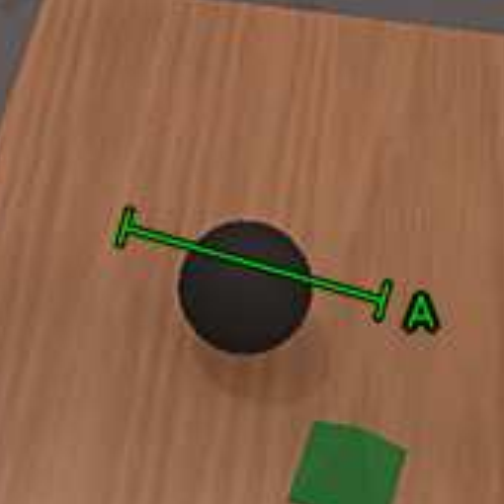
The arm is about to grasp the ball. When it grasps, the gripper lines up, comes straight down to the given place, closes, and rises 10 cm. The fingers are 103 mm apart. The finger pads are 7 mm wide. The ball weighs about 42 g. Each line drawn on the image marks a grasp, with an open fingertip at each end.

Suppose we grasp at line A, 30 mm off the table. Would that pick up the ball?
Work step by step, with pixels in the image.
Open fingertips: [124, 227] and [382, 300]
Way in: clear.
The fingers overlap it by 20 mm from their tips.
Width at the pads: 48 mm
Once gripped, the pads press on it about 15° from head-on.
Weight: about 42 g
Center of mass: [245, 287], 8 mm horizontally from the middle of where it's gripped
The pads can hold that.
Answer: Yes
